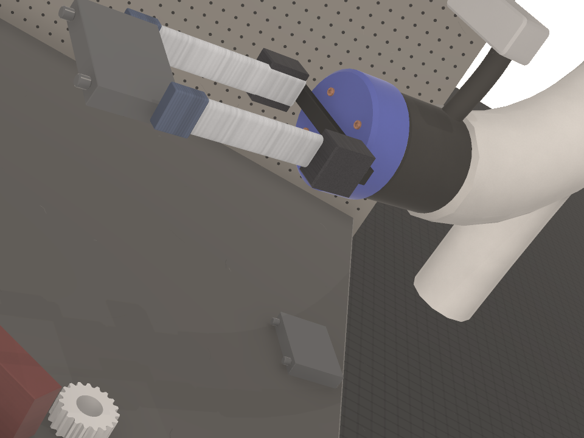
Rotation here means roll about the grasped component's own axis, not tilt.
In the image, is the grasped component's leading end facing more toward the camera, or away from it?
toward
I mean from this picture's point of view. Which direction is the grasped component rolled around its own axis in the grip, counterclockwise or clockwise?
clockwise
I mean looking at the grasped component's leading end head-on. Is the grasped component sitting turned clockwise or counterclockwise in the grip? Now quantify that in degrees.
clockwise, 12 deg
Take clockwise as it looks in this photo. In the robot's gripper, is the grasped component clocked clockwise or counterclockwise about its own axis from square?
clockwise
